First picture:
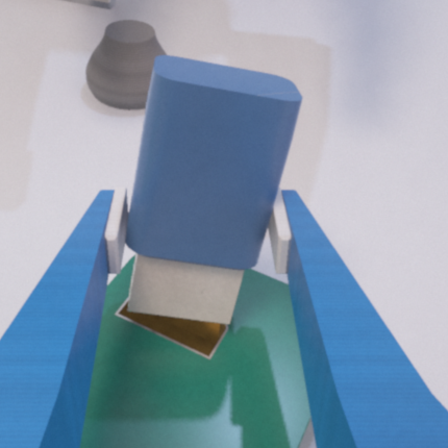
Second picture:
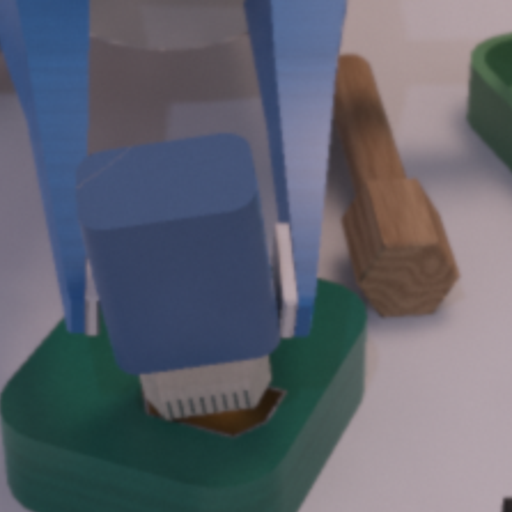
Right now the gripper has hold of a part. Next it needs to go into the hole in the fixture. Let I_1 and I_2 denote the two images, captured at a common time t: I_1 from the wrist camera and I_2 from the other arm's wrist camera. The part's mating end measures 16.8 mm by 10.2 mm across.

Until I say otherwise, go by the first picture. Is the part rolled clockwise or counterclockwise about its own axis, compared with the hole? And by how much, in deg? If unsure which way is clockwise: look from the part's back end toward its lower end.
counterclockwise, 27 degrees
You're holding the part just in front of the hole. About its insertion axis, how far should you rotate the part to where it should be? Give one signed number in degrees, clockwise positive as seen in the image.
+27°
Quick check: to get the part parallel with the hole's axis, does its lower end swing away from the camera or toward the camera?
away
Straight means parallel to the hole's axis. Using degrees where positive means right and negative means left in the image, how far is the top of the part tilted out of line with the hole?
6°
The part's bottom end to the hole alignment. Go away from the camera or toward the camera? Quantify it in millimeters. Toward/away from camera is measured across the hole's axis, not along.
0 mm
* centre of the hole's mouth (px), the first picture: (177, 312)
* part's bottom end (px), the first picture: (178, 300)
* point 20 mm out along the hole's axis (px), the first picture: (185, 228)
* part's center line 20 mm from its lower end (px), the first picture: (201, 195)
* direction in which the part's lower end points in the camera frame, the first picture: [-0.19, 0.86, 0.46]
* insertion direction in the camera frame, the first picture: [-0.08, 0.73, 0.67]
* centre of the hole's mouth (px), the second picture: (207, 400)
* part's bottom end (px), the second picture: (207, 383)
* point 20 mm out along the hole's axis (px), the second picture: (203, 277)
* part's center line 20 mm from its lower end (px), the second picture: (186, 285)
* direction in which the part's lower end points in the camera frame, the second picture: [0.15, 0.67, 0.73]
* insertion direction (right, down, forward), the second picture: [0.04, 0.84, 0.55]
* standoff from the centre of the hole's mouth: 3 mm
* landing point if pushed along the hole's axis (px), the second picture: (208, 401)
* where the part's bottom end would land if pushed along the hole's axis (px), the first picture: (177, 311)
